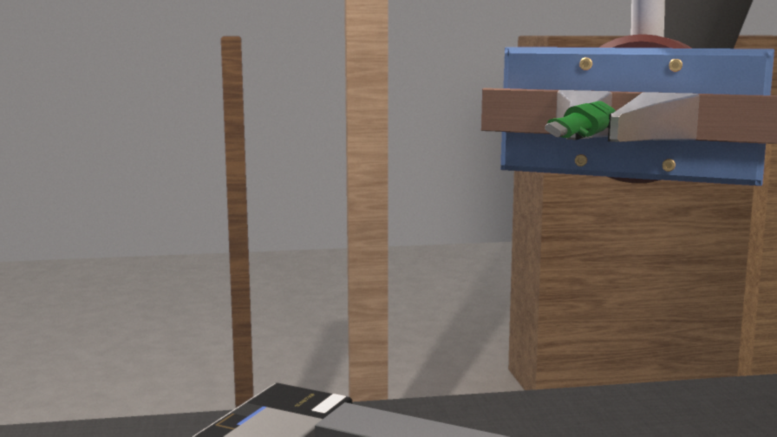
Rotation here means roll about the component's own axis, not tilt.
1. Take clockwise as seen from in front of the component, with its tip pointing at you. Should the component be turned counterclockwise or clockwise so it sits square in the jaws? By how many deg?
Counterclockwise, 30°

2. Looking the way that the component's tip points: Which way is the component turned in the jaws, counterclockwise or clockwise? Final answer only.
Counterclockwise

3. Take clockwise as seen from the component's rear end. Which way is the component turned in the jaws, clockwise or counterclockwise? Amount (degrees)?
Counterclockwise, 30°

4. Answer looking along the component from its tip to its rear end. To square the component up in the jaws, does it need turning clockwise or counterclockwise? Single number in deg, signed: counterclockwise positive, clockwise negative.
+30
